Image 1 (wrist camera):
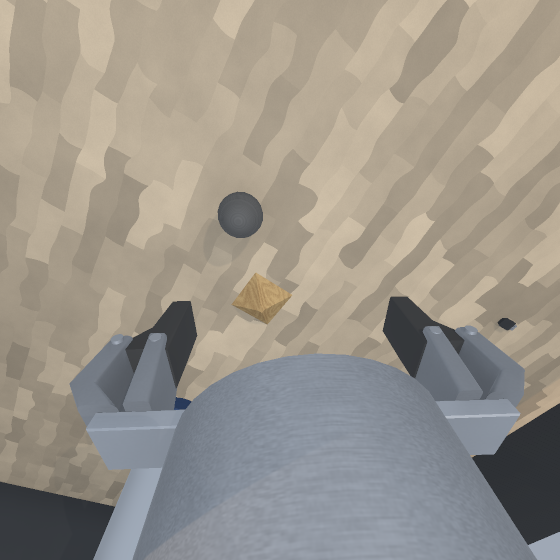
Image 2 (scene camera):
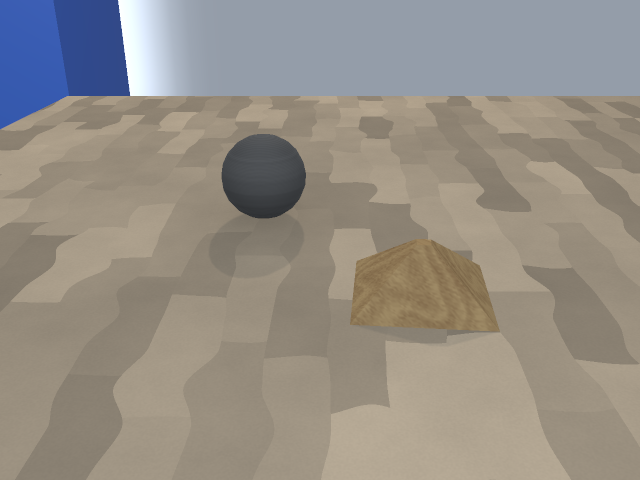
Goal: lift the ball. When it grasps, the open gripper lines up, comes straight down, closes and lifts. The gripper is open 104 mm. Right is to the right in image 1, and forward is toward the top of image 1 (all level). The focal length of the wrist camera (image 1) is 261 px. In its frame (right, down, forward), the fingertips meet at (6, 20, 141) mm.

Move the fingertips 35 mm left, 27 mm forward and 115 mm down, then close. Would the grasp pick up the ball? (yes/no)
yes

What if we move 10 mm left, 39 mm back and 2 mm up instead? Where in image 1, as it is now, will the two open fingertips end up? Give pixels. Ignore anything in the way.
(186, 375) and (359, 370)

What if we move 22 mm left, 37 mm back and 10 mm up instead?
(161, 383) and (343, 377)
